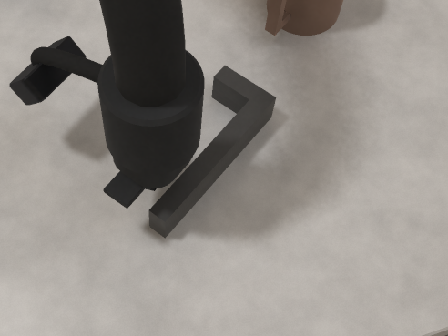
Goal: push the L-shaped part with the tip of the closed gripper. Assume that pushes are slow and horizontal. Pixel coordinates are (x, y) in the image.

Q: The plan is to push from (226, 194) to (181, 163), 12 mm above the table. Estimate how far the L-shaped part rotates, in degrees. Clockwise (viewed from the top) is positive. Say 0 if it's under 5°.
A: 25
